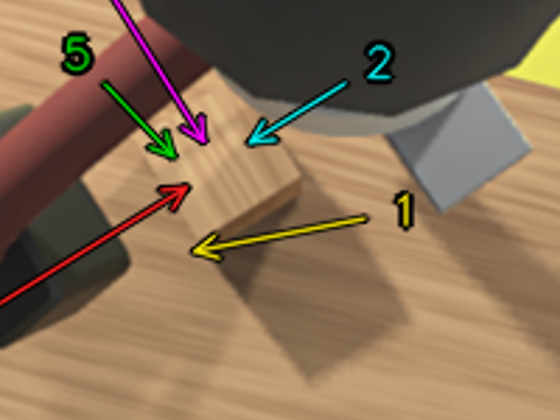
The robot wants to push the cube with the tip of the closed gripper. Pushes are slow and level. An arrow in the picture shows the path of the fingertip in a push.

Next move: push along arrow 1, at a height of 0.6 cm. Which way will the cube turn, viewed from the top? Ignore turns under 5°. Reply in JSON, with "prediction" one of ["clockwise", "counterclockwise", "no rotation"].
{"prediction": "clockwise"}
